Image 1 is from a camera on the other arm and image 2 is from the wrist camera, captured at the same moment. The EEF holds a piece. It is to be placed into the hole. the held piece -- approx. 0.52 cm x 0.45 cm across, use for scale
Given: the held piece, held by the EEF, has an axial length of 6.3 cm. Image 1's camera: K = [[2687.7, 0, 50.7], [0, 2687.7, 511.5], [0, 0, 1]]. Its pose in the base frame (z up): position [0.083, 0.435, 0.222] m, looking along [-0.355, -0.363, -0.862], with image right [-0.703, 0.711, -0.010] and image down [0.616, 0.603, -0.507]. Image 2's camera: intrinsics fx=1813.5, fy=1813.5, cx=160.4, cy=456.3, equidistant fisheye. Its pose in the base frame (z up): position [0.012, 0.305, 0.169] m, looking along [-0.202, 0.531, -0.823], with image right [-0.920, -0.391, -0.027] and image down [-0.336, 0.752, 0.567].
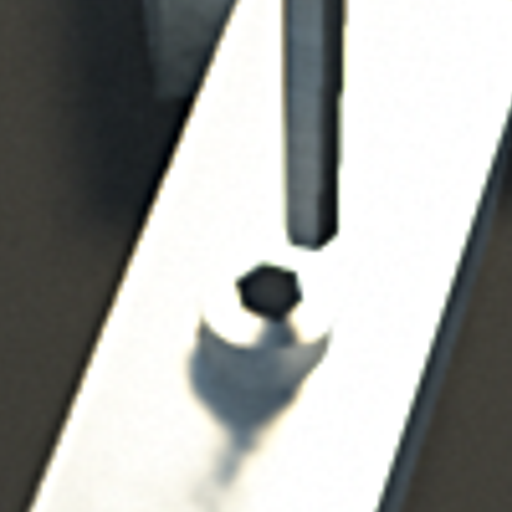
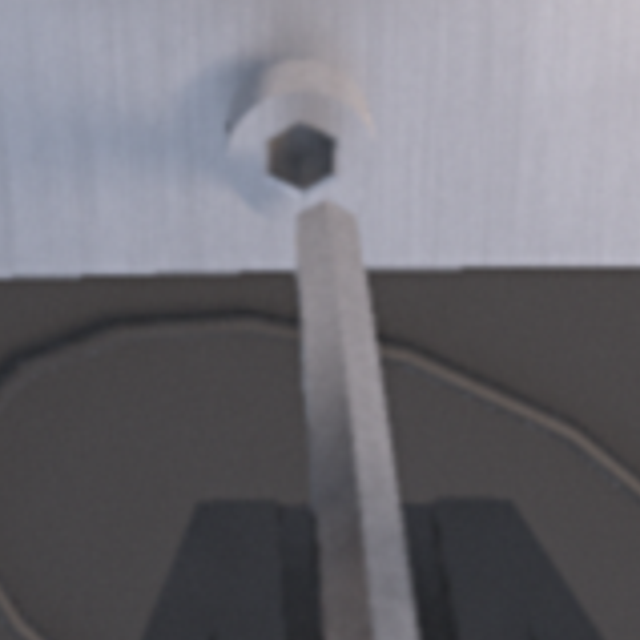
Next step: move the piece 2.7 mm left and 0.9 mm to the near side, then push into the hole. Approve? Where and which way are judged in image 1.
Not yet. Swing the piece's rear end 4° right, pivoting on its tip. Then make that move, and slide it straight in.
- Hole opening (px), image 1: (269, 289)
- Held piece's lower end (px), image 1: (309, 233)
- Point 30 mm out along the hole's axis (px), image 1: (294, 48)
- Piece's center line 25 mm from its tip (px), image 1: (314, 20)
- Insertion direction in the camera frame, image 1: [0.01, 0.51, 0.86]
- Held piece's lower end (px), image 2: (325, 229)
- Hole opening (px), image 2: (301, 159)
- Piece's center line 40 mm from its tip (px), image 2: (356, 525)
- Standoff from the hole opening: 7.0 mm
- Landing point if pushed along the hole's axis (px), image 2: (320, 188)
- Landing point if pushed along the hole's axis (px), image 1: (303, 284)
